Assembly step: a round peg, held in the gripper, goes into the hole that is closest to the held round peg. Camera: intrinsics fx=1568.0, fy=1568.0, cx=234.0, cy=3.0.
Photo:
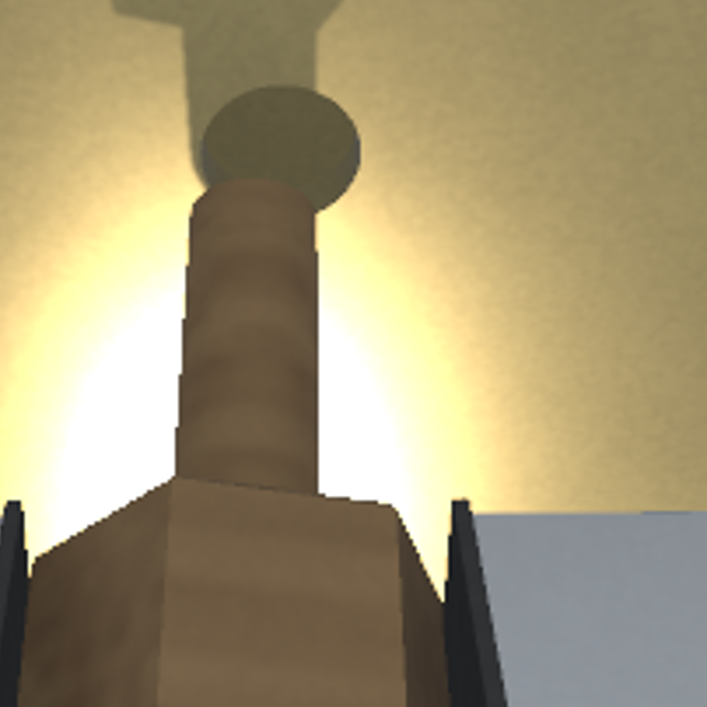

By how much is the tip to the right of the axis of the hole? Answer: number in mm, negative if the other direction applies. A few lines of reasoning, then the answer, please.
Tip at [253, 220], hole at [280, 154]
Gap along the axis ≈ 3.2 mm
Pushed straight in, it lands at [252, 191]
Its miss has a component of 29.6 px left
Scale that way ≈ 15.41 px/mm
Offset = 29.6 / 15.41 = 1.9 mm
=> -1.9
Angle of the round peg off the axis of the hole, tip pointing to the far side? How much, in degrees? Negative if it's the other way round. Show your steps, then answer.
If it were straight, the round peg would be seen about 35° from end-on
It's seen about 50° from end-on
Its back end leans 50 - 35 = 15° to the far side, so its tip points to the near side
=> -15
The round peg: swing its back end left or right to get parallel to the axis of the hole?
Right
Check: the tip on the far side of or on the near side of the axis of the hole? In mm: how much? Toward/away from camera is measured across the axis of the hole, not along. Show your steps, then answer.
Tip at [253, 220], hole at [280, 154]
Gap along the axis ≈ 3.2 mm
Pushed straight in, it lands at [252, 191]
Its miss has a component of 35.8 px to the far side
Scale that way ≈ 12.9 px/mm
Offset = 35.8 / 12.9 = 2.8 mm
=> 2.8 mm to the far side
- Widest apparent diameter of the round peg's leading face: 127 px
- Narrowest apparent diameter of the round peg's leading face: 82 px
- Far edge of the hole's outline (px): [283, 220]
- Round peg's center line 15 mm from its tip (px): [247, 426]
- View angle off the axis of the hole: 33°
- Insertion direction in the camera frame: [0.00, -0.46, 0.89]
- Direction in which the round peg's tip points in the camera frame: [0.03, -0.68, 0.74]
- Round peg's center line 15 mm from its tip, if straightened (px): [257, 379]
